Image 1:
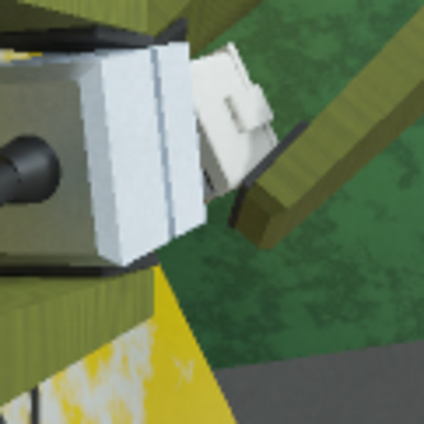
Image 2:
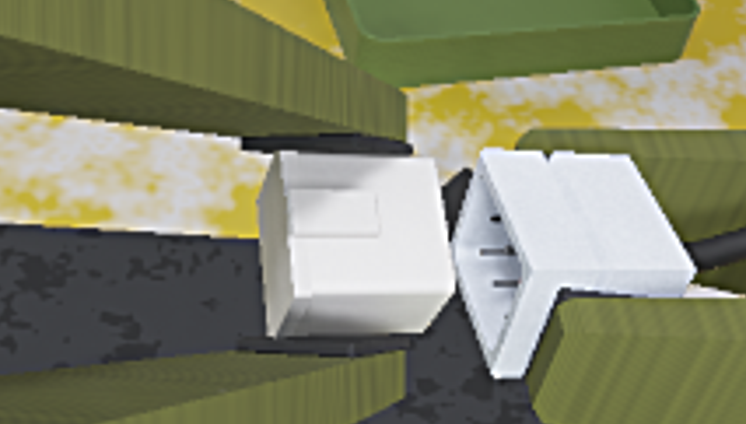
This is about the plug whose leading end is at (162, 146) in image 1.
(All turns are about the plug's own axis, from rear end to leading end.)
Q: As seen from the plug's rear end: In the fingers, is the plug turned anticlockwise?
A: Yes
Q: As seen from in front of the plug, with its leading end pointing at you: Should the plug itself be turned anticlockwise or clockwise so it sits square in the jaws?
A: Anticlockwise
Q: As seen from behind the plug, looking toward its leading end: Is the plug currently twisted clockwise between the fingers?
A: No
